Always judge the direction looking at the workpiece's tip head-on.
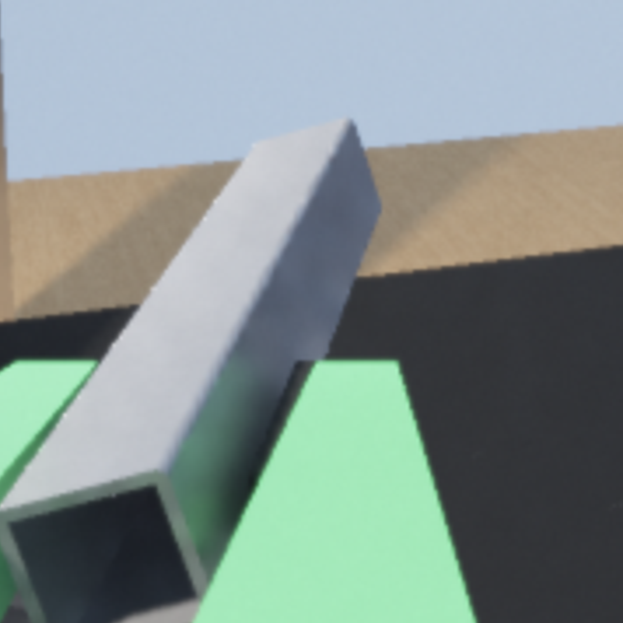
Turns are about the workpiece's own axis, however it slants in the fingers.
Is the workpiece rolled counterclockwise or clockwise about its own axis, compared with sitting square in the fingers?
Clockwise
